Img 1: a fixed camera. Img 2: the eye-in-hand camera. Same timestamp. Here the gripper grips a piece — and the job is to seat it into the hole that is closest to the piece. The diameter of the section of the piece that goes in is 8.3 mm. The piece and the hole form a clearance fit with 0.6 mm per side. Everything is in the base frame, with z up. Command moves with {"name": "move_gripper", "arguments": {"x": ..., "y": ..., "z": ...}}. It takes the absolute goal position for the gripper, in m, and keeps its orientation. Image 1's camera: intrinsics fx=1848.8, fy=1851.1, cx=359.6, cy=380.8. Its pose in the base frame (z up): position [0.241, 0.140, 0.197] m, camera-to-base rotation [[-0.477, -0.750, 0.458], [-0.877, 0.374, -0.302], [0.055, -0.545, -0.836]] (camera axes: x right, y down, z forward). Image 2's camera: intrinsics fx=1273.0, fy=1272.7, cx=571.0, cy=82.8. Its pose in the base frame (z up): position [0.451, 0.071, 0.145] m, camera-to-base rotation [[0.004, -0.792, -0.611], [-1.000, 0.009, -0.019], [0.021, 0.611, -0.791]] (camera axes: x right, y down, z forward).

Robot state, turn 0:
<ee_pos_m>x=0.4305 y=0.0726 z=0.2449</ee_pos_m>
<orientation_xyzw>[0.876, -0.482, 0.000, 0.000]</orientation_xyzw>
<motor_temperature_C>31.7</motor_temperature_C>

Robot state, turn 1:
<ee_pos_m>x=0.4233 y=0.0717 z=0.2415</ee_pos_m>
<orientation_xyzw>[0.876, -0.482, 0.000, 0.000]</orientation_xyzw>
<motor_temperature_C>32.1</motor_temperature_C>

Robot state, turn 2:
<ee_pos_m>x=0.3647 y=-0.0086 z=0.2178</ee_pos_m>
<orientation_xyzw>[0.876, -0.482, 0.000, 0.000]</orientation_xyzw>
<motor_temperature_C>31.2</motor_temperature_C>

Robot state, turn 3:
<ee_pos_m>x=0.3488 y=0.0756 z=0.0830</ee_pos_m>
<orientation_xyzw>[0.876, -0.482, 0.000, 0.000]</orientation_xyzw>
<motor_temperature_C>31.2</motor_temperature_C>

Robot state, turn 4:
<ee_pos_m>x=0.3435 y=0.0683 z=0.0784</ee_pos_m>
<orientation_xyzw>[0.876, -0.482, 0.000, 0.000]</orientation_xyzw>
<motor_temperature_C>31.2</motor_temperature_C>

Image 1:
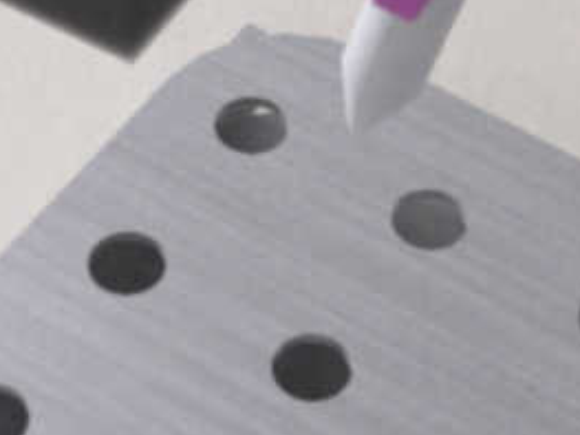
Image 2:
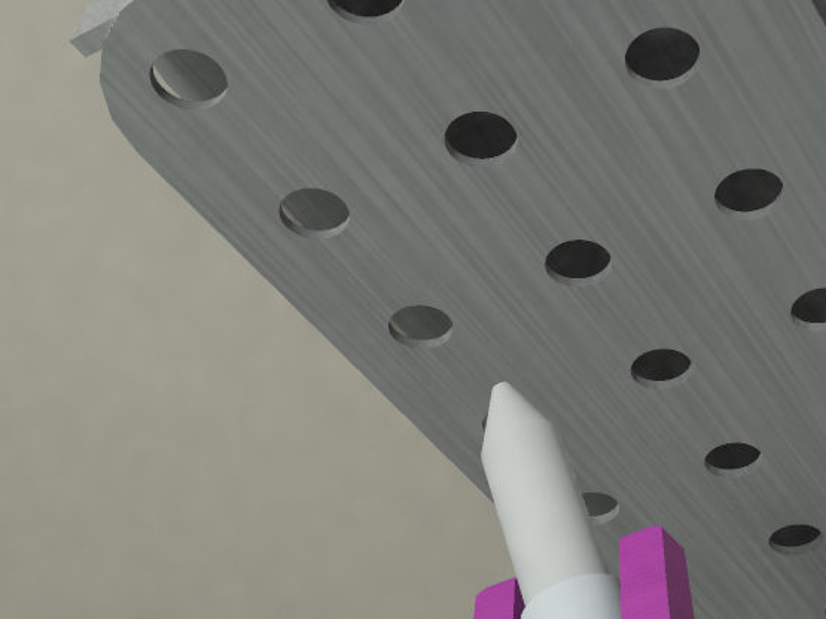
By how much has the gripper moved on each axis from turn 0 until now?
x=-0.0870 y=-0.0043 z=-0.1665

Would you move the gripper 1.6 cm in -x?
{"name": "move_gripper", "arguments": {"x": 0.3275, "y": 0.0683, "z": 0.0784}}
